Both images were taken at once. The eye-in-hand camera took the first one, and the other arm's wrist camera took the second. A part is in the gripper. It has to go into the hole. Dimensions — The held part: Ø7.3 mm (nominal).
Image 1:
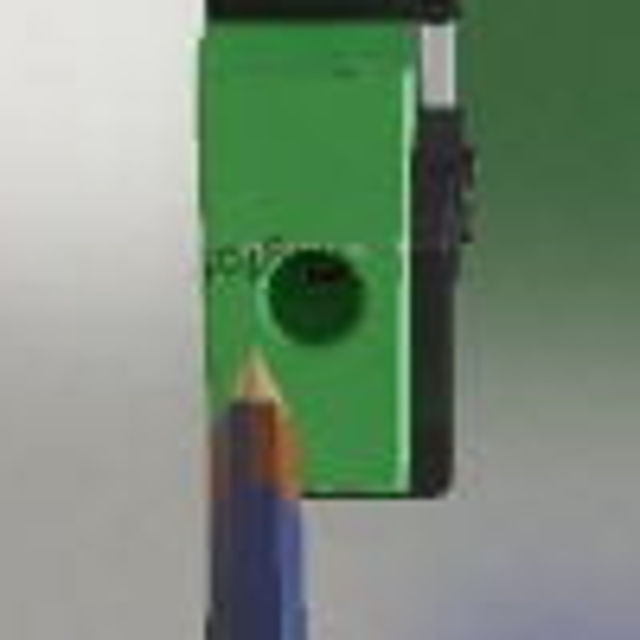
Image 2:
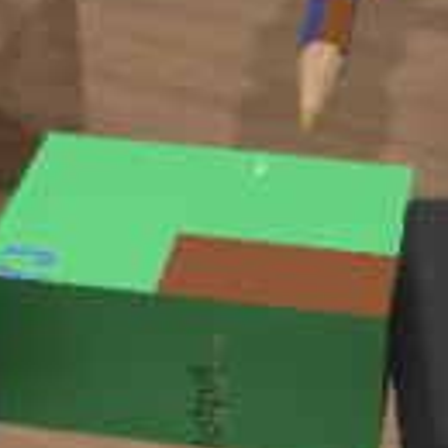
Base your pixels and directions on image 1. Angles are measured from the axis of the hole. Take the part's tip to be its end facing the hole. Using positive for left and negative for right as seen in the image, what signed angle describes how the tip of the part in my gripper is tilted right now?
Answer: 3°
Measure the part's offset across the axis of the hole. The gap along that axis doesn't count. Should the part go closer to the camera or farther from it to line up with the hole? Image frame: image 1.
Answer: Farther
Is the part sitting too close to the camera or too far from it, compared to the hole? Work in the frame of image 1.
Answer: Too close
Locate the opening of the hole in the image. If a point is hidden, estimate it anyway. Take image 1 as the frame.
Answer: (313, 300)
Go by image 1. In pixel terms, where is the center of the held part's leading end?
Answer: (254, 351)
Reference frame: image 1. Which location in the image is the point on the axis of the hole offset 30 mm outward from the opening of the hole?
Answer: (302, 425)
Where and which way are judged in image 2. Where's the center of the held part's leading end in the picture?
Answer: (305, 131)
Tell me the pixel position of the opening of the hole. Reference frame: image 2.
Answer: (224, 214)
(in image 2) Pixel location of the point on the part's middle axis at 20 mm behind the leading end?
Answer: (323, 51)
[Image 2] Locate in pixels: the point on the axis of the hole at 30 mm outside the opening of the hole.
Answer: (269, 86)
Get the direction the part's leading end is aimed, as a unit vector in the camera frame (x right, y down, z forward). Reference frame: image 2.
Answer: [-0.14, 0.66, -0.74]
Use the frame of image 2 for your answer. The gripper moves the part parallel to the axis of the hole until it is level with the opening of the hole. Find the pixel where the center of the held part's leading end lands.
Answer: (270, 249)
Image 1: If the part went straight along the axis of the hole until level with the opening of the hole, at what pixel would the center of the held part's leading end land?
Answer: (268, 244)
